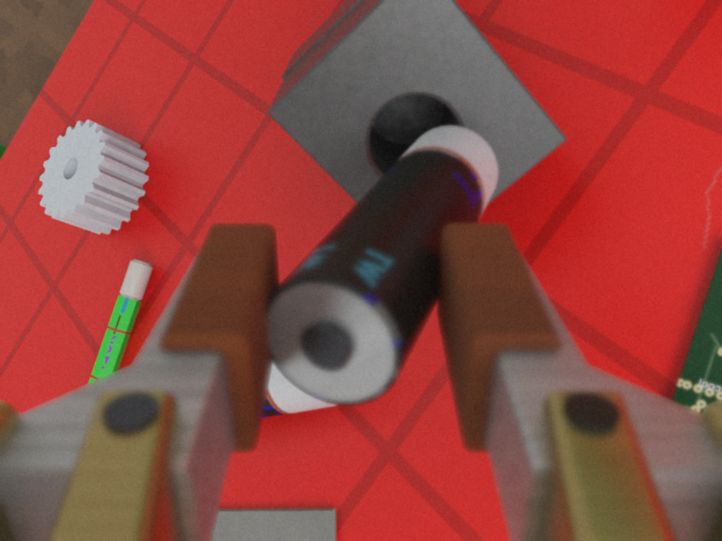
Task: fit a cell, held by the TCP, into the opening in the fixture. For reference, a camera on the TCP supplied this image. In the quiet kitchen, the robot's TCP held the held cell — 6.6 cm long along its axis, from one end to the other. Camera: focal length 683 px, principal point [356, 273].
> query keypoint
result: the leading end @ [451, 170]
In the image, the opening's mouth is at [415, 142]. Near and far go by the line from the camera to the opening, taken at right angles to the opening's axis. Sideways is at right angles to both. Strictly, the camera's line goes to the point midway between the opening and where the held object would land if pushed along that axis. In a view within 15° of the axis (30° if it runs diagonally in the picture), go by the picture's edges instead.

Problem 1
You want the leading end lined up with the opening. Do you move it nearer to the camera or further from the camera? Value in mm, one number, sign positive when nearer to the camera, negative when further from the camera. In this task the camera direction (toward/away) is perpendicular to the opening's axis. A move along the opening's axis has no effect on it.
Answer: 5.2
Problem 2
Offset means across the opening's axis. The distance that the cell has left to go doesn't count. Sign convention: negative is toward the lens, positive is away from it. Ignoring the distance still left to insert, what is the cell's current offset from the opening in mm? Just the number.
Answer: 5.2
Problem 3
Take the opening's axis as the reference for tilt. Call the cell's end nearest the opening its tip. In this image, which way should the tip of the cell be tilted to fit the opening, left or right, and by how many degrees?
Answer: Left, 19 degrees
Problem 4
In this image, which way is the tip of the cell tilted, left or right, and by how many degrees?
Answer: Right, 19 degrees
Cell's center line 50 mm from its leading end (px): [369, 286]
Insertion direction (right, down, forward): [0.00, -0.45, 0.89]
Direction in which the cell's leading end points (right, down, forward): [0.34, -0.44, 0.83]
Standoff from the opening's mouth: 8.9 mm
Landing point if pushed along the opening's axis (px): [446, 157]
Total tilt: 20°
